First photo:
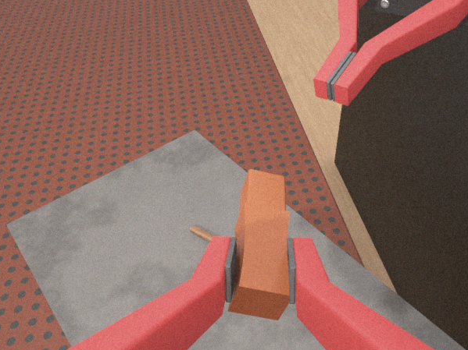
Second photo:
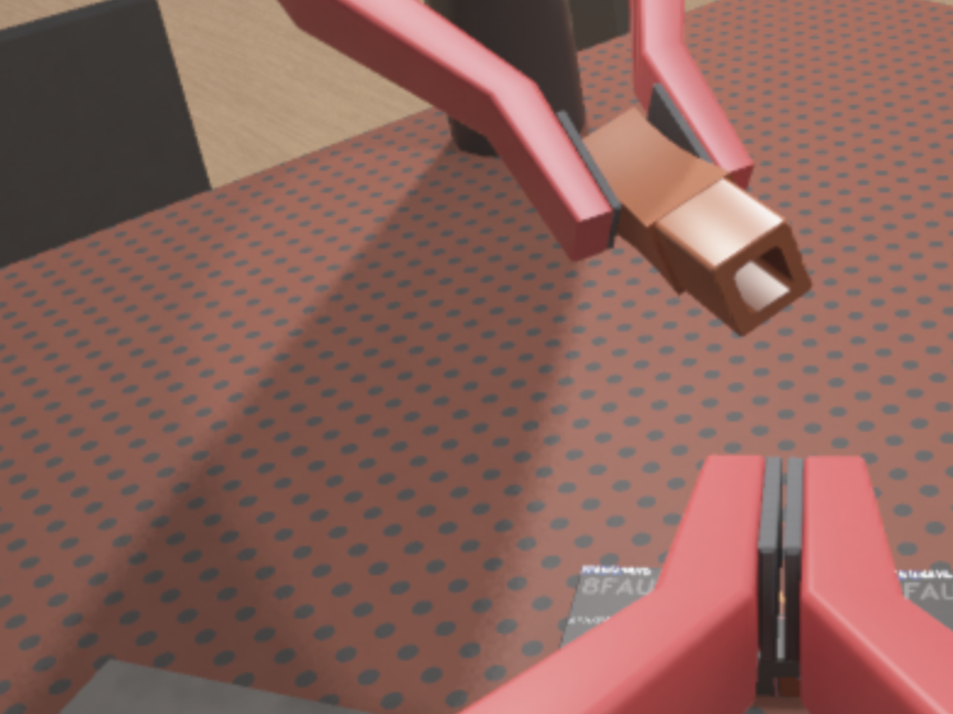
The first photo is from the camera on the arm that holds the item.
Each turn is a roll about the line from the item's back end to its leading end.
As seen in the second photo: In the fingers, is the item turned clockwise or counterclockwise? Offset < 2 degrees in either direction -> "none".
counterclockwise
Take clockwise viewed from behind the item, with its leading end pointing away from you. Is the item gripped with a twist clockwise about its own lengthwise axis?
yes
